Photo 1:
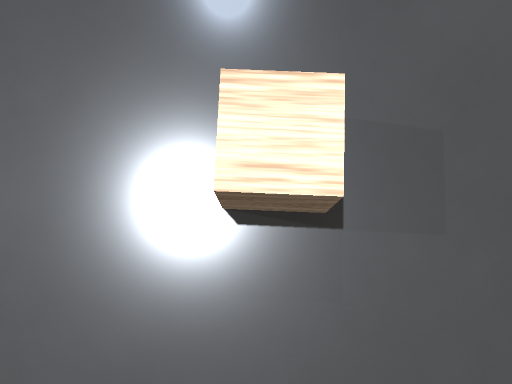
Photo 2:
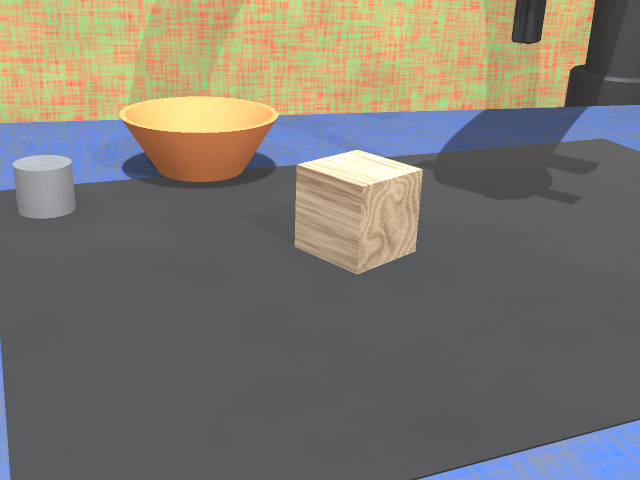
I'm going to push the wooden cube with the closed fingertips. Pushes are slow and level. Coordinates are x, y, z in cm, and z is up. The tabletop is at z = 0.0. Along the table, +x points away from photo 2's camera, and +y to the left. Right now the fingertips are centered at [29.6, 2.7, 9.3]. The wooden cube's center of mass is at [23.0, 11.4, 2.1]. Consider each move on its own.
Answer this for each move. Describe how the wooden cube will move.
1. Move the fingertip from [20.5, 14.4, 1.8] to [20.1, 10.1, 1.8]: It slides, and turns counterclockwise by about 30° (seen from above).
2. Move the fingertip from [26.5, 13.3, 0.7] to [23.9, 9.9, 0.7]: It slides, and turns clockwise by about 40° (seen from above).
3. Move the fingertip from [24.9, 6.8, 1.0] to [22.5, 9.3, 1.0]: It slides, and turns clockwise by about 25° (seen from above).
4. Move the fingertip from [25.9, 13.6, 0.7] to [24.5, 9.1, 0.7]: It slides, and turns clockwise by about 50° (seen from above).
